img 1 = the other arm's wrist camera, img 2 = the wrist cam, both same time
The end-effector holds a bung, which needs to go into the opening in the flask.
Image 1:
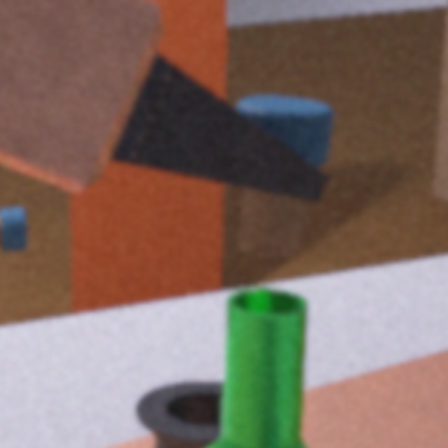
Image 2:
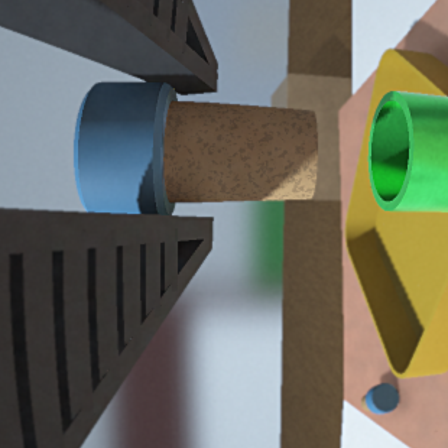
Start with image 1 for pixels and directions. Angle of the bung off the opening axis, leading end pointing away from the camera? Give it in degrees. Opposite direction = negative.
-3.0
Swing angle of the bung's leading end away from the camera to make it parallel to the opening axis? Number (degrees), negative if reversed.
3.0
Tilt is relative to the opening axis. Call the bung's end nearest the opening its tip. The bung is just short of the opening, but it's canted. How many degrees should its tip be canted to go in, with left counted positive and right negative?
-4.8°
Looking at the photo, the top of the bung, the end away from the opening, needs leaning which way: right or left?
left
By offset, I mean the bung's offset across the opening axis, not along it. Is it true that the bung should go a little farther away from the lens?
No
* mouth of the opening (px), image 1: [267, 301]
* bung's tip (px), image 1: [268, 249]
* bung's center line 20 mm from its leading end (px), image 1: [278, 165]
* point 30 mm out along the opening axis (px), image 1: [271, 178]
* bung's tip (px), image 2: [311, 154]
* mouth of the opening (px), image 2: [388, 150]
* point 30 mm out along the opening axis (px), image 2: [197, 142]
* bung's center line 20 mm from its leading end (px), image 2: [181, 152]
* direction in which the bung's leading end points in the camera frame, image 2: [0.99, 0.02, 0.10]
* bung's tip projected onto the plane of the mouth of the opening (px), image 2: [387, 158]
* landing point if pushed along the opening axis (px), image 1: [266, 299]
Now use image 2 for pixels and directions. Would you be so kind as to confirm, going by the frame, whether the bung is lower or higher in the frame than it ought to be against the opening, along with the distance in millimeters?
Lower, 1 mm
